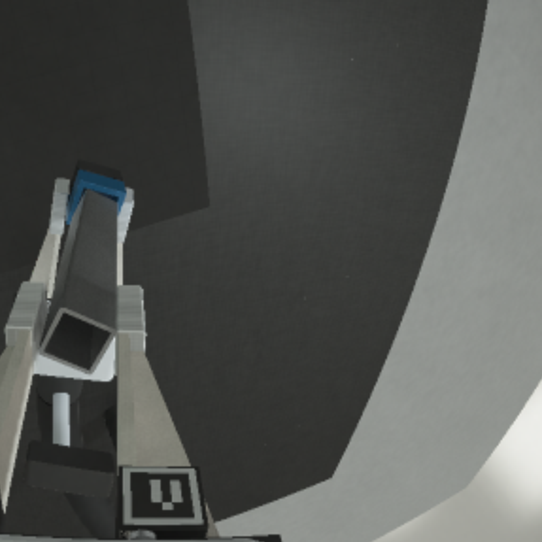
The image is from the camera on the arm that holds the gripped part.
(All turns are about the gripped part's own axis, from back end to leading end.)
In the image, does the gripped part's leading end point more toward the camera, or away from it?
Away
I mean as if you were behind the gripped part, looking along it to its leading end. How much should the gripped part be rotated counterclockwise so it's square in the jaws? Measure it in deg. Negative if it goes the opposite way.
25
